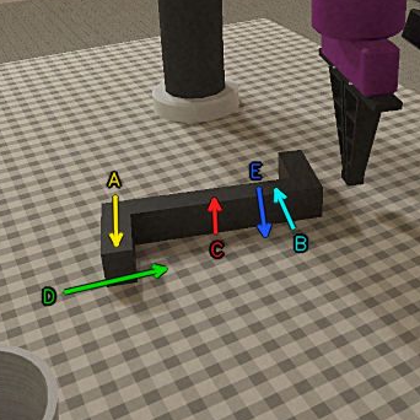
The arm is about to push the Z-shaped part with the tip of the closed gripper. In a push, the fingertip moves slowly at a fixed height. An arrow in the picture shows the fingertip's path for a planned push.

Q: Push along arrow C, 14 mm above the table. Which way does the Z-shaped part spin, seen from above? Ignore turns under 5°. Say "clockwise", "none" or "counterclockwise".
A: none
